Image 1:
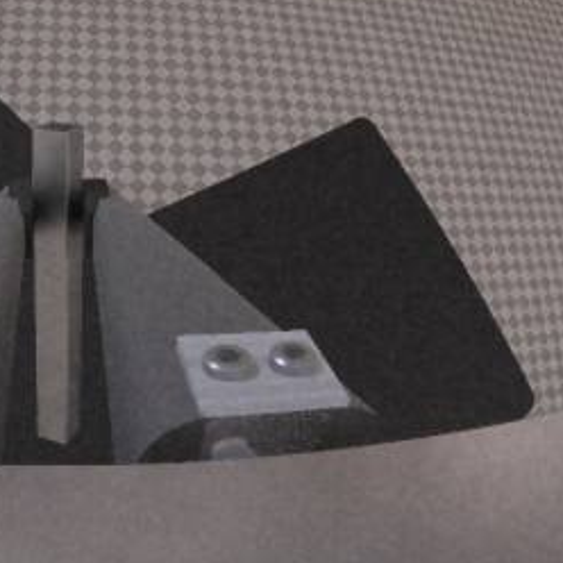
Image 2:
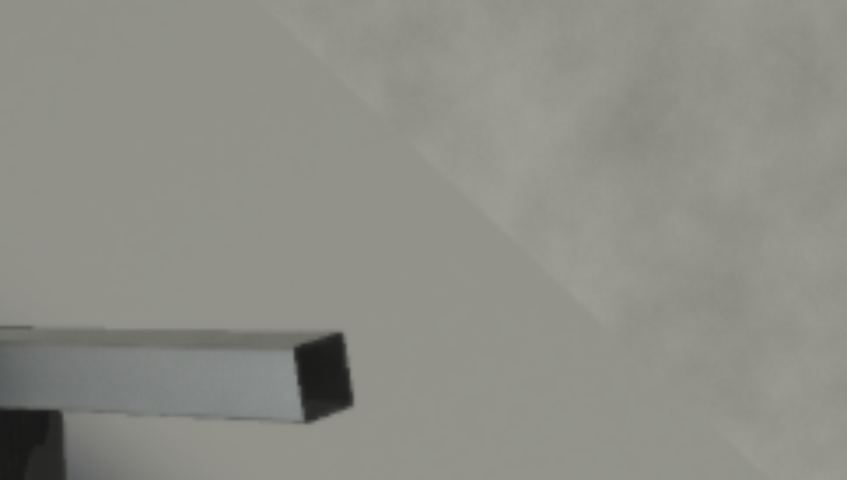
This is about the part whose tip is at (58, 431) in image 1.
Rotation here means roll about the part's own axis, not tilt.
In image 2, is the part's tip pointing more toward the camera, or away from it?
Toward
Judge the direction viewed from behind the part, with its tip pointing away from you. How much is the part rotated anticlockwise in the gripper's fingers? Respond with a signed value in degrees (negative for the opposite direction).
-26.1
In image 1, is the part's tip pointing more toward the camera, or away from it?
Away
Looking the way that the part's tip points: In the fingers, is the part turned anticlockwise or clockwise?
Clockwise
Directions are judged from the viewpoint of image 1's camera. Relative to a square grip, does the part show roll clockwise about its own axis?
Yes
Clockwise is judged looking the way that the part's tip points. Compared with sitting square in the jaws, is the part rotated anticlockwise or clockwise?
Clockwise
